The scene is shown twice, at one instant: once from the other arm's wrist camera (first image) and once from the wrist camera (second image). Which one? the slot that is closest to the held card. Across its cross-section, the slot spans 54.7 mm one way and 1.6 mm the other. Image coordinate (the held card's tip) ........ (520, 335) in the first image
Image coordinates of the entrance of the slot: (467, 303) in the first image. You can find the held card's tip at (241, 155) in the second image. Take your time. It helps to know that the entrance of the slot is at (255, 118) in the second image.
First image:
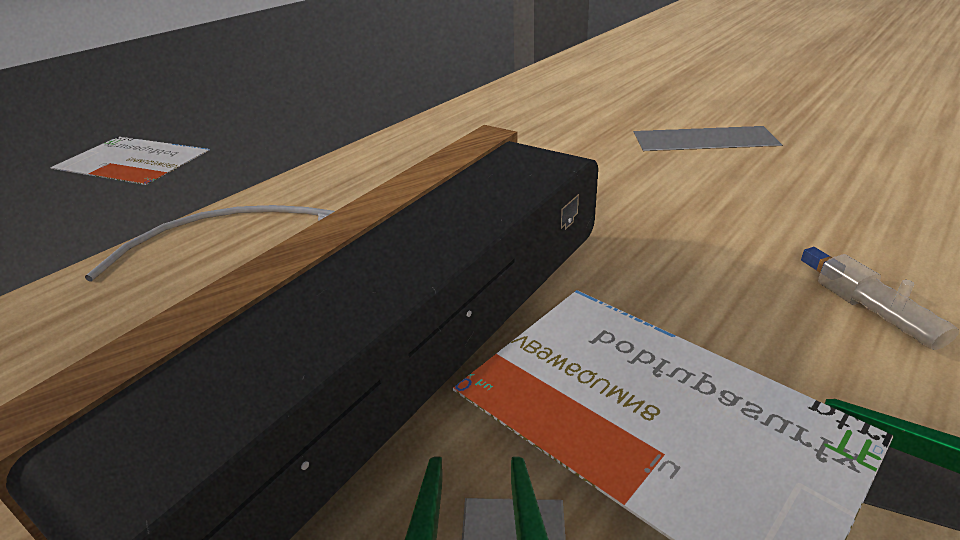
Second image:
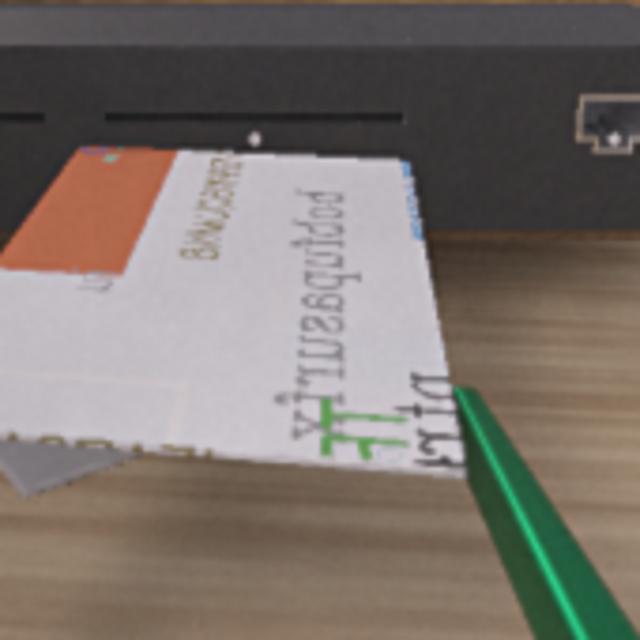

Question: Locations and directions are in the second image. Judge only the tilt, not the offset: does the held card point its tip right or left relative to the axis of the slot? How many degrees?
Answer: Right, 8°

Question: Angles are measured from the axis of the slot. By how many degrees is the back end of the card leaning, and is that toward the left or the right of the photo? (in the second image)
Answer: 8°, toward the left.

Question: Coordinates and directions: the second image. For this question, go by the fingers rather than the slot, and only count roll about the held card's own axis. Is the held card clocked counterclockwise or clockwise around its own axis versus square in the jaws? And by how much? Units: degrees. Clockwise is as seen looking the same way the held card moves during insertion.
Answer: 0°

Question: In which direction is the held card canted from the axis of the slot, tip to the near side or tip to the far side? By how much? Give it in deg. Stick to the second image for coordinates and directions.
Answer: Far side, 2°

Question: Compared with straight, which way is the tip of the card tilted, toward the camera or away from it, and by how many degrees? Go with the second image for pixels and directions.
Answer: Away from the camera, 2°

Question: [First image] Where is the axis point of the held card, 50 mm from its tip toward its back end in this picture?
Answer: (684, 426)

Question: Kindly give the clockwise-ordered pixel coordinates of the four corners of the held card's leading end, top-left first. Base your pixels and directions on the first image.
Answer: (456, 384), (573, 291), (573, 294), (456, 387)

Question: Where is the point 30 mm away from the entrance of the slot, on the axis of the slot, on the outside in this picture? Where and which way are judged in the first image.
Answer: (554, 338)

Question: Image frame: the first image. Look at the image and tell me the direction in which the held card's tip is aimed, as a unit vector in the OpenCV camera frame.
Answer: [-0.72, -0.35, 0.59]

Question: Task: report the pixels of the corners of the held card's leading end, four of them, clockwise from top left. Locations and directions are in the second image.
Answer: (89, 146), (399, 160), (399, 165), (89, 151)

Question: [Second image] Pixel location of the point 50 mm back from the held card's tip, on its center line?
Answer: (206, 283)

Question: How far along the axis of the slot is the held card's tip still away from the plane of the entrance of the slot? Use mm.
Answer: 21 mm

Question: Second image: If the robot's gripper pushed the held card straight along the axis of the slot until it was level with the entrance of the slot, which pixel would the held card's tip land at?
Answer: (234, 118)

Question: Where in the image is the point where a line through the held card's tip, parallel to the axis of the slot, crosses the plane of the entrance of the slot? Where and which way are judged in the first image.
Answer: (460, 310)
